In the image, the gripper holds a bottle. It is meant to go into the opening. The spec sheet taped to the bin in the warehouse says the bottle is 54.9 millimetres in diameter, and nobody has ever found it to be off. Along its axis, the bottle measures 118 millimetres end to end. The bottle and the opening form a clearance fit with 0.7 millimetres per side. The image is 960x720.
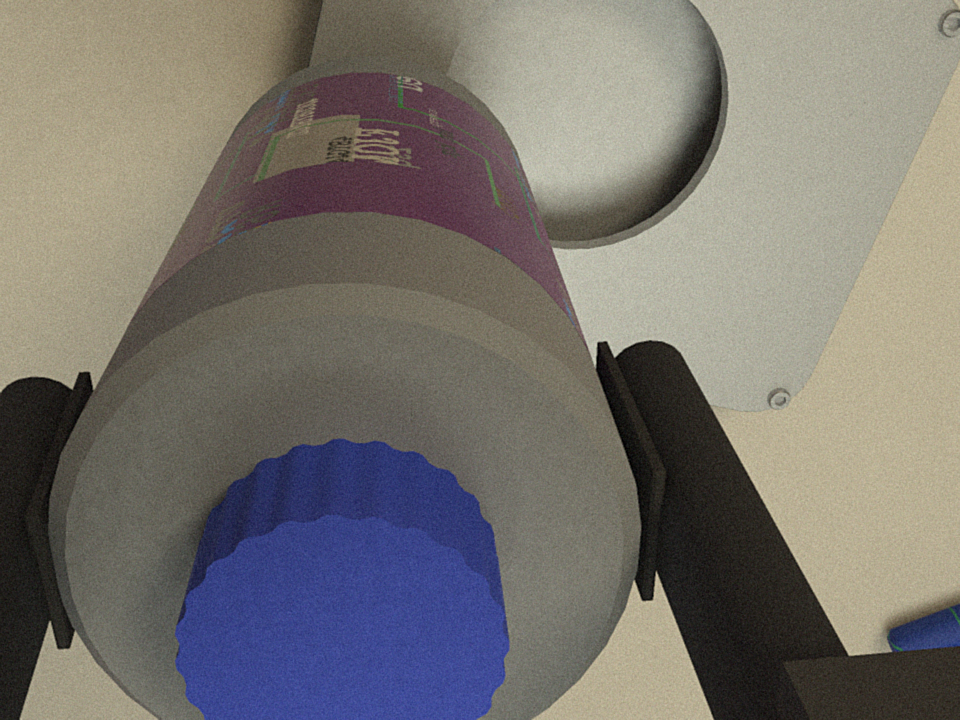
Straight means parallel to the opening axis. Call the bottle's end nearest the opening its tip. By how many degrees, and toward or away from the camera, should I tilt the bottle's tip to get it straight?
4 degrees, toward the camera.
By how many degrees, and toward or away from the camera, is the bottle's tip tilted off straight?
4 degrees, away from the camera.
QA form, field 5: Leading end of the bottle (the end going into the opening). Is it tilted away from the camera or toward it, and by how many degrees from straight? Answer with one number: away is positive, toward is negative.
4°
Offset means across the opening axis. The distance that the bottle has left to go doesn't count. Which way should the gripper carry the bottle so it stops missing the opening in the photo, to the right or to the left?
It should carry it to the right.
